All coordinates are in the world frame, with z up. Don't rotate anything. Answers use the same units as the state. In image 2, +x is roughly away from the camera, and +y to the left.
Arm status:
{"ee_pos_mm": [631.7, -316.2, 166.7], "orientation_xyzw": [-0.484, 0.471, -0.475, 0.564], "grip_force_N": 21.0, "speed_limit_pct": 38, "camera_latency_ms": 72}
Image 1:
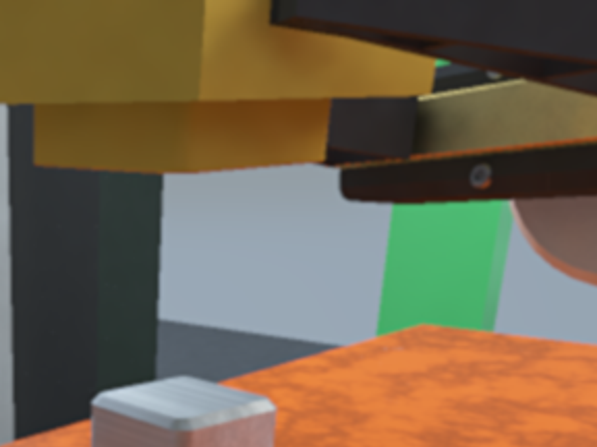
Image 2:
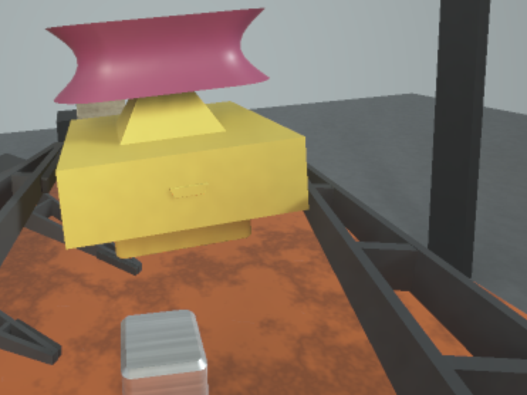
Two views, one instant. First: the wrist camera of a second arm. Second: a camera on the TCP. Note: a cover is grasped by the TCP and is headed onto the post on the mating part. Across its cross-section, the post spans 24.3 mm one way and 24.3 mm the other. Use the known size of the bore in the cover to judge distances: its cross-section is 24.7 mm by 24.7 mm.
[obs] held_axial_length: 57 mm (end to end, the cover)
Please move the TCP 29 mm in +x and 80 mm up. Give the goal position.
[660.7, -316.2, 246.7]
